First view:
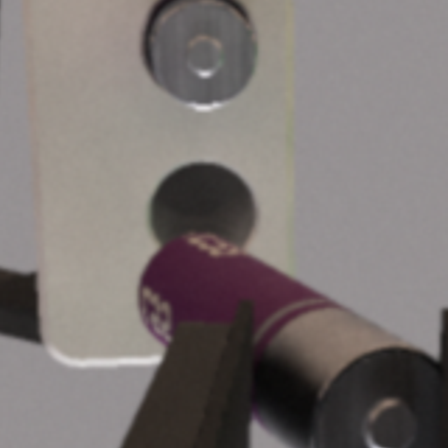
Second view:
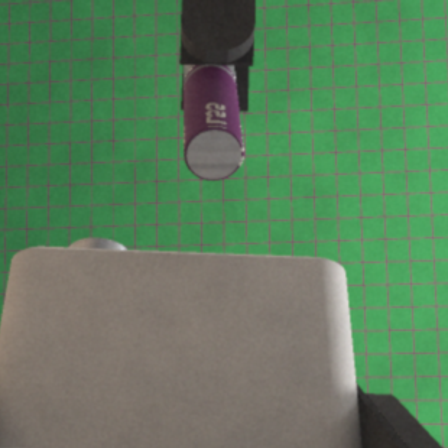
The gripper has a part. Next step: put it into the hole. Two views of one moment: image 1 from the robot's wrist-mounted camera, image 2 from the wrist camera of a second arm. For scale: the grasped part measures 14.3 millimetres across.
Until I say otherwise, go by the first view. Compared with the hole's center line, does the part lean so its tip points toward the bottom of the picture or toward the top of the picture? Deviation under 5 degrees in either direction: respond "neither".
neither

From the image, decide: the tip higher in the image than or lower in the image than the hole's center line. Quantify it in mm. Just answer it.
0.3 mm higher

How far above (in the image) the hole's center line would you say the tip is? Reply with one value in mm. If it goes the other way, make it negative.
0.3

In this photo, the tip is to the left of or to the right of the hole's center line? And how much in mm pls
3.1 mm left

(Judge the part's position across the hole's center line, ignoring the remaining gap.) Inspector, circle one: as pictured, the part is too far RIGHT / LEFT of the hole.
Left

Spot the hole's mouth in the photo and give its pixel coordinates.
(203, 214)

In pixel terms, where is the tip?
(194, 291)

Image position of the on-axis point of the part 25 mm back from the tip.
(275, 347)

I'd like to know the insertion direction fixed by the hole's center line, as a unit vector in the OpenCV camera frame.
[-0.14, -0.26, 0.95]

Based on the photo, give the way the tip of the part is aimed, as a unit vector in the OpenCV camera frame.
[-0.43, -0.22, 0.88]

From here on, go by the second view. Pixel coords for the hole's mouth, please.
(212, 318)

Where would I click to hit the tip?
(213, 155)

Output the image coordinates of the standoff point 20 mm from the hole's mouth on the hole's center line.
(213, 242)

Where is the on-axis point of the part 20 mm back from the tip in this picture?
(211, 115)

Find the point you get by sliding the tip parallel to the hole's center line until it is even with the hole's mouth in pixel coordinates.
(212, 311)

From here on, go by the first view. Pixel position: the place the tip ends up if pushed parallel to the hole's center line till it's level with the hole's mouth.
(182, 213)
